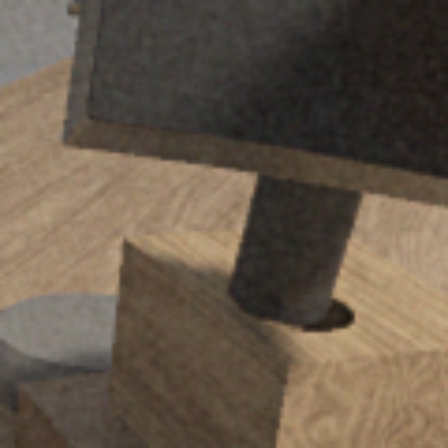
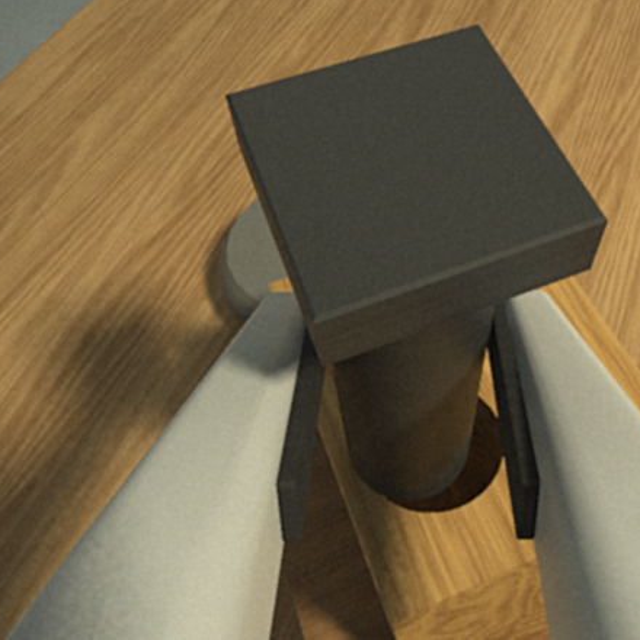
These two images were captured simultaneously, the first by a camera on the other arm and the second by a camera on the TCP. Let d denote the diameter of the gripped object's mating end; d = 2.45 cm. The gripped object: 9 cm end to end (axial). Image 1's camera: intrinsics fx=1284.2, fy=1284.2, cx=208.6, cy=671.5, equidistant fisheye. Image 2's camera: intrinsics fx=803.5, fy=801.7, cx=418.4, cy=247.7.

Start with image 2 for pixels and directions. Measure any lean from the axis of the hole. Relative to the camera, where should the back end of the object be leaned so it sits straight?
Away from the camera
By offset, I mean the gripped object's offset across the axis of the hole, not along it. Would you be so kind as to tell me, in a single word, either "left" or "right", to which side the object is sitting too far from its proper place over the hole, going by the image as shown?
left
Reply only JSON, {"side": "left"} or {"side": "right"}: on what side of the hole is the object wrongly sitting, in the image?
{"side": "left"}
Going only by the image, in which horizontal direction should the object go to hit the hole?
Rightward
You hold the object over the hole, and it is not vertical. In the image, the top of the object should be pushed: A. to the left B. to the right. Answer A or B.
A
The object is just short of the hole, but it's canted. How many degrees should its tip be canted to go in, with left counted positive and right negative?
-3.4°
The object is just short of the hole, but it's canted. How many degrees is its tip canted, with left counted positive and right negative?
+3.4°
